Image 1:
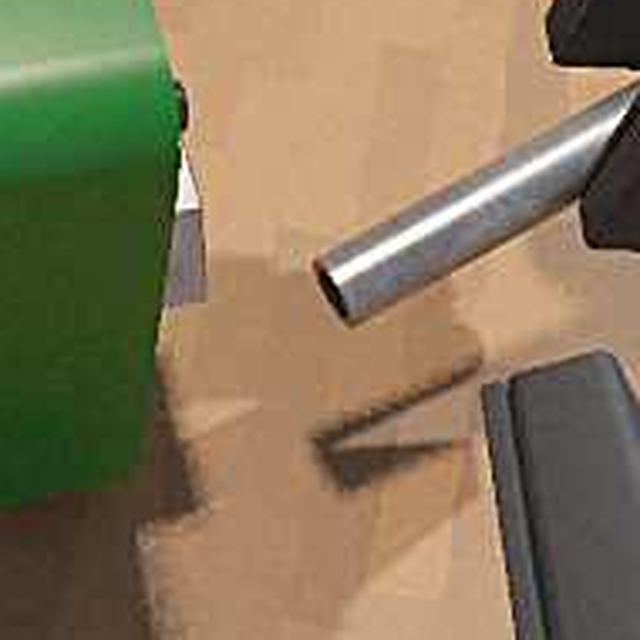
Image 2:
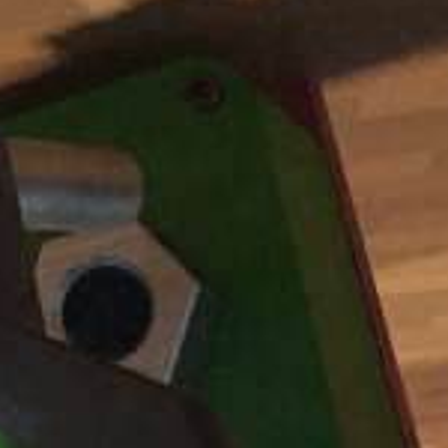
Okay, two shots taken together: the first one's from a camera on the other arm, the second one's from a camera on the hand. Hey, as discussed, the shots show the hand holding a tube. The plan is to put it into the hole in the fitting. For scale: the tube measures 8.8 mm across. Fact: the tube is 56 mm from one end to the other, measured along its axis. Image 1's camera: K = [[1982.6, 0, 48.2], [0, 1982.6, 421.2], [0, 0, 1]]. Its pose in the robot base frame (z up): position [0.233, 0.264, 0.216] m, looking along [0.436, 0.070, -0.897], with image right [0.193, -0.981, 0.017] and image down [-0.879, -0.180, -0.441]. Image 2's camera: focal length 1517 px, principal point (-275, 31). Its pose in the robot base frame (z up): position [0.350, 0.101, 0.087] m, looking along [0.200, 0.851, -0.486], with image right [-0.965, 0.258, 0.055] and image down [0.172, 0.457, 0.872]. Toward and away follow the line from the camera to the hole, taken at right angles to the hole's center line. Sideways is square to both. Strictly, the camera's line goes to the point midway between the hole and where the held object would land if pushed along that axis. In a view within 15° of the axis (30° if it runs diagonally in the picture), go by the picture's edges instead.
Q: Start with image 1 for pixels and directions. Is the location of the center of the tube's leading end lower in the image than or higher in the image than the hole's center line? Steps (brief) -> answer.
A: Leading end at (333, 294), hole at (182, 211)
Gap along the axis ≈ 15.2 mm
Pushed straight in, it lands at (198, 318)
Its miss has a component of 108.3 px toward the bottom of the picture
Scale that way ≈ 9.28 px/mm
Offset = 108.3 / 9.28 = 11.7 mm
Answer: Lower
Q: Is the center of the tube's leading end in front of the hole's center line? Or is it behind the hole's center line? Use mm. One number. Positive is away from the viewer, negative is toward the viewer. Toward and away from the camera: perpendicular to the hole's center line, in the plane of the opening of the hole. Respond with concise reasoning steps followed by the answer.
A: Image 1: leading end at (333, 294), hole at (182, 211)
Image 2: leading end at (108, 188), hole at (101, 309)
Let g be the gap along the axis, d the offset away from image 1's camera, and s the offset downward in image 1
s ≈ 11.7 mm
In image 1 it looks 14.7 mm out along the axis: 0.98 g - 0.19 d + 0.01 s = 14.7
In image 2 it looks 4.6 mm out along the axis: 0.48 g + 0.82 d - 0.33 s = 4.6
Solving: g = 15.2 mm, d = 1.4 mm
Answer: 1.4
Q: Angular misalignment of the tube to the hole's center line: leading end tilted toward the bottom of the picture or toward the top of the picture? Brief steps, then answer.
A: Leading end at (333, 294)
30 mm back along its center line: (566, 164)
If it were straight, that would be at (593, 247)
The difference has a component of 86.6 px toward the top of the picture
At about 9.04 px/mm, that's 86.6 / 9.04 = 9.6 mm
Its rear end leans asin(9.6 / 30) = 19° that way, so its leading end points toward the bottom of the picture
Answer: Down
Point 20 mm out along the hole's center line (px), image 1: (361, 180)
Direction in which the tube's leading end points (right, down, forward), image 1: [-0.87, 0.48, -0.07]
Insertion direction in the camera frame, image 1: [-0.98, 0.18, -0.11]
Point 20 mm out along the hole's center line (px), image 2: (13, 265)
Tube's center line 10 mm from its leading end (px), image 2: (43, 185)
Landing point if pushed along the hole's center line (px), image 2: (169, 227)
